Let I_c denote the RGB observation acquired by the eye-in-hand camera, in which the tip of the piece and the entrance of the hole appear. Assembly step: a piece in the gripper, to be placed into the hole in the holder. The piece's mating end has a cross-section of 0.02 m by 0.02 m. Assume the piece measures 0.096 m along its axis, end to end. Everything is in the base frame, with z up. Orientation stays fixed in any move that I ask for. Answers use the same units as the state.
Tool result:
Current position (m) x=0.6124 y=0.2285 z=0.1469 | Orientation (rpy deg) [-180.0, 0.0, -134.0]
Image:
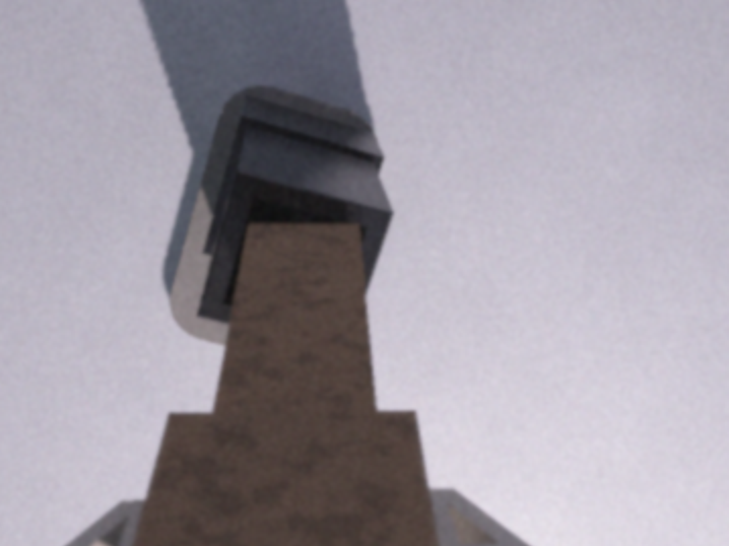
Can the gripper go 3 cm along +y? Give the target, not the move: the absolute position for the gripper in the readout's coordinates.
x=0.6124 y=0.2585 z=0.1469
